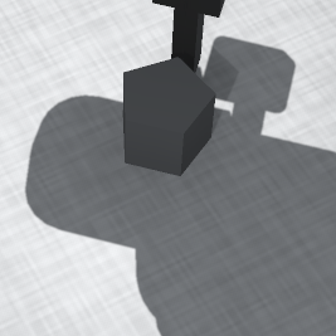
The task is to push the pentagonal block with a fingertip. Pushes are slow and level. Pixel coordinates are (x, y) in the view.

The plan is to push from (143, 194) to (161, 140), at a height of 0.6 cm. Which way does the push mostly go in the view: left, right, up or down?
up

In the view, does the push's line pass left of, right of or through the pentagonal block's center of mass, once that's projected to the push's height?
Through it

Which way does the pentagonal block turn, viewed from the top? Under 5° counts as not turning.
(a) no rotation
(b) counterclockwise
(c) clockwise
a
